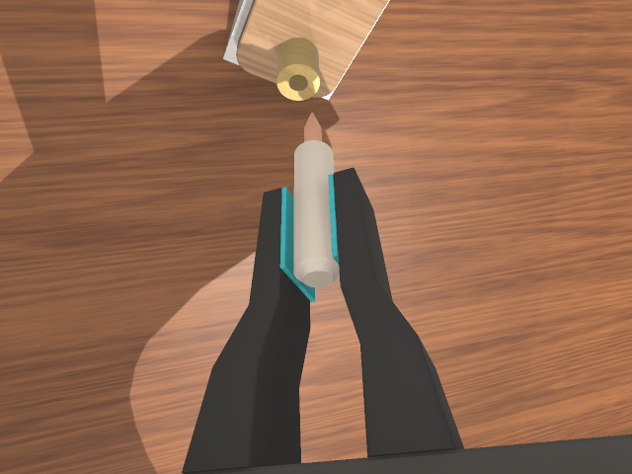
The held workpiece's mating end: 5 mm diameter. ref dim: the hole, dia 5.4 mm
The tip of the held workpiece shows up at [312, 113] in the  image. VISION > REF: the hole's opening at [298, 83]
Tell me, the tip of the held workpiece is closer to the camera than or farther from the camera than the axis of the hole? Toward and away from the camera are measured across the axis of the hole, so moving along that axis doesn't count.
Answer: farther
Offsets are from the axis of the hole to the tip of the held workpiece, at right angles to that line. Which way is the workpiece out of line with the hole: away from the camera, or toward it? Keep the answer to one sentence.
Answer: It is out of line away from the camera.
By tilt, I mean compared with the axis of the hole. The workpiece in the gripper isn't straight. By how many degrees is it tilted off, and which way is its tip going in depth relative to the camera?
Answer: 4°, tip away from the camera
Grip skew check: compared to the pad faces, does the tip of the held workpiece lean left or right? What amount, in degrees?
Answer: 2° left
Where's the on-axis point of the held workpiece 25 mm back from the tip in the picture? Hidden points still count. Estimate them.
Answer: [314, 172]
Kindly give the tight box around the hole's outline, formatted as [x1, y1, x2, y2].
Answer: [288, 74, 307, 91]
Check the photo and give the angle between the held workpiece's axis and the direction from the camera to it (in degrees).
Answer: 36
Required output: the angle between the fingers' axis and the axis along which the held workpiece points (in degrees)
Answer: 4
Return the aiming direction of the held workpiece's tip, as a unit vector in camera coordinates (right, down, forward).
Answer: [-0.03, -0.78, 0.63]
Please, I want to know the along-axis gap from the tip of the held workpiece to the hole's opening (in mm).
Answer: 1.9
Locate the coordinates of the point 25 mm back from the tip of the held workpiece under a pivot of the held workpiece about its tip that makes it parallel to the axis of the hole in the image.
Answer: [313, 177]
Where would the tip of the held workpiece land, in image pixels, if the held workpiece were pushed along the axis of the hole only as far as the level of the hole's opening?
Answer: [312, 109]
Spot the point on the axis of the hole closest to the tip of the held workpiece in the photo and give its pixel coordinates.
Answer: [298, 87]
